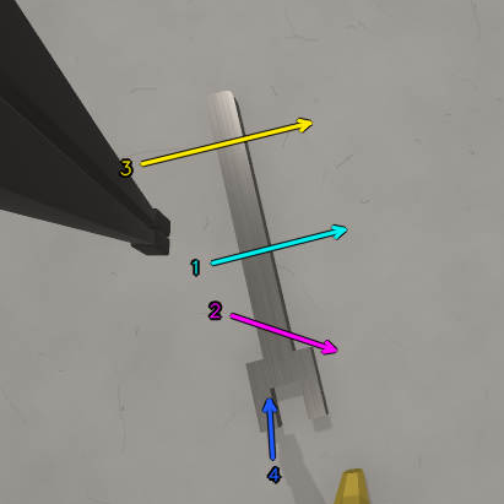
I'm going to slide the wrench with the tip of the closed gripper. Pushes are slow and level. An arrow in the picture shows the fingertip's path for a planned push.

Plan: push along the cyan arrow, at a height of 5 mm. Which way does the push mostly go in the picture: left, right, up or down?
right

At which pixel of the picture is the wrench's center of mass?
(259, 267)

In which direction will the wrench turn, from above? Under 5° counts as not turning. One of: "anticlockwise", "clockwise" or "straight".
clockwise
